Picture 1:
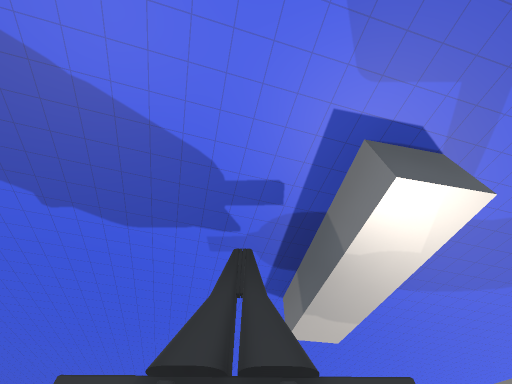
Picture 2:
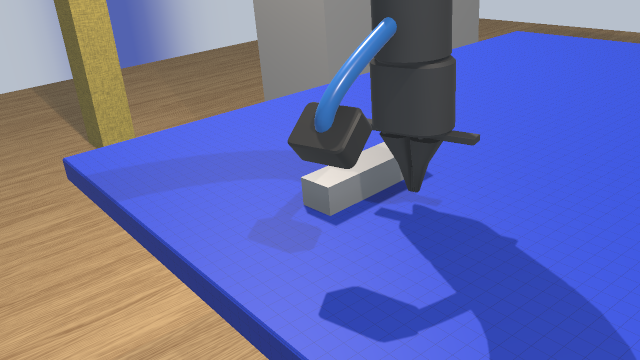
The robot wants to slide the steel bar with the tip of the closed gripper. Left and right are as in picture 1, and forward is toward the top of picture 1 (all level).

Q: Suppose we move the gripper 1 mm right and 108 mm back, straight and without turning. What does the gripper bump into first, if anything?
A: Nothing

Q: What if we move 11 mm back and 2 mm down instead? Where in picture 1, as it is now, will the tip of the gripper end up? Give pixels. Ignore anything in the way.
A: (243, 260)

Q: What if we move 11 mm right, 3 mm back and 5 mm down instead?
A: (263, 246)

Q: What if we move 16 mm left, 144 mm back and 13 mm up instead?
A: (229, 365)

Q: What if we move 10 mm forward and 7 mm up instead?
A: (241, 249)

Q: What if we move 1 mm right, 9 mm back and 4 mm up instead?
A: (245, 267)
